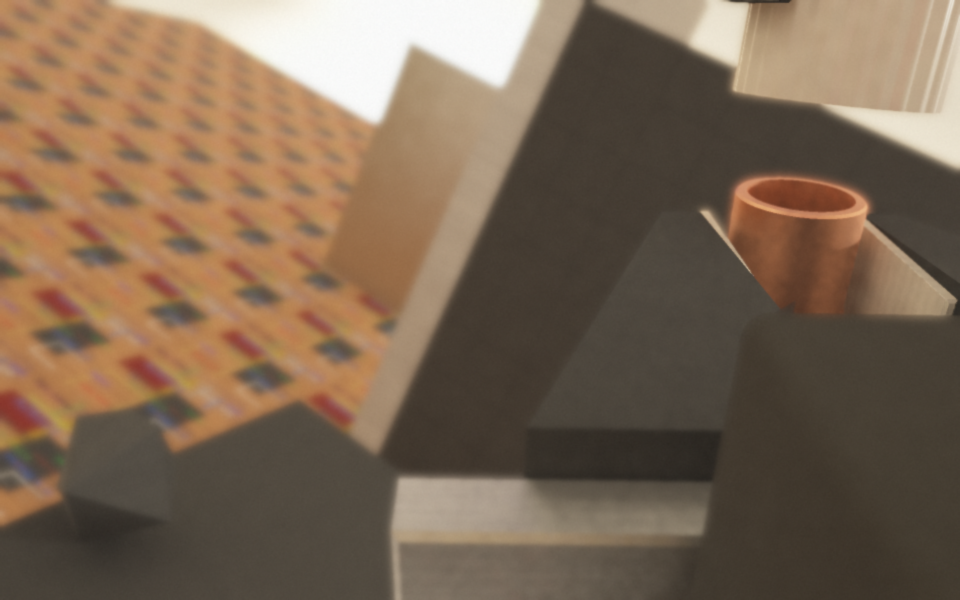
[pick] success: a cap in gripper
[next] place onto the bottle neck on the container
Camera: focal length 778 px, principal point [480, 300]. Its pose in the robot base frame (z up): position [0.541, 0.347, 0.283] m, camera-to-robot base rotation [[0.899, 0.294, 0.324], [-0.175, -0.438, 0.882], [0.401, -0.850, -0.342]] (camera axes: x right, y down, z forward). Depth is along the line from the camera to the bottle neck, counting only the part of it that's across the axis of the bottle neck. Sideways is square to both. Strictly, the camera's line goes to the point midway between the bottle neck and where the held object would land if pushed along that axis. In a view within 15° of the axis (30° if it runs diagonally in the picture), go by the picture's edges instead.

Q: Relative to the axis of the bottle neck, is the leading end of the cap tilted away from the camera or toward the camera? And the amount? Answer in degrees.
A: 8.2 degrees toward

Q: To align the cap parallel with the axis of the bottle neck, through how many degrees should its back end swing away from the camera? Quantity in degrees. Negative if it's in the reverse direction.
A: -8.2

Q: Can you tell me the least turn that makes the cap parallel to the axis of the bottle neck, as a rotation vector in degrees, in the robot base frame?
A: [6, -5, 2]

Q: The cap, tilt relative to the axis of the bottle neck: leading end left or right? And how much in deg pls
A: 1.0 degrees left

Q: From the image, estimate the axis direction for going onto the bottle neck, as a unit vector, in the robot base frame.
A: [0.40, 0.00, -0.92]

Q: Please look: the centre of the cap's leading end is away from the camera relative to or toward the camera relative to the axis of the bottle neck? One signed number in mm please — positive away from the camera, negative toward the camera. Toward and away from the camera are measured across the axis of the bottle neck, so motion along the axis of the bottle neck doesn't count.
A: 1

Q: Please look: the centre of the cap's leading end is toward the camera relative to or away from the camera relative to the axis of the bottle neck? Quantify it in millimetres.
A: 1 mm away

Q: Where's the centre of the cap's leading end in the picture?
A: [832, 101]

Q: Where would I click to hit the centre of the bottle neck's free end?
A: [800, 194]

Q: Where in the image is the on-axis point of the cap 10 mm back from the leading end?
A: [854, 6]

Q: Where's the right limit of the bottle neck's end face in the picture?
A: [868, 203]

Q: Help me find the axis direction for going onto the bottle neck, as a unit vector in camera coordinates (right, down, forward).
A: [-0.01, 0.90, 0.44]

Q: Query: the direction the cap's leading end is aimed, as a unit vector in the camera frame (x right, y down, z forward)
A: [-0.09, 0.94, 0.33]

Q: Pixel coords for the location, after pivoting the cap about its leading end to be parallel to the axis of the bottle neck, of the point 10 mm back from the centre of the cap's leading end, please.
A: [852, 6]

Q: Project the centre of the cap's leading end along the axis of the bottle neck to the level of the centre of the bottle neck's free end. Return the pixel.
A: [813, 192]
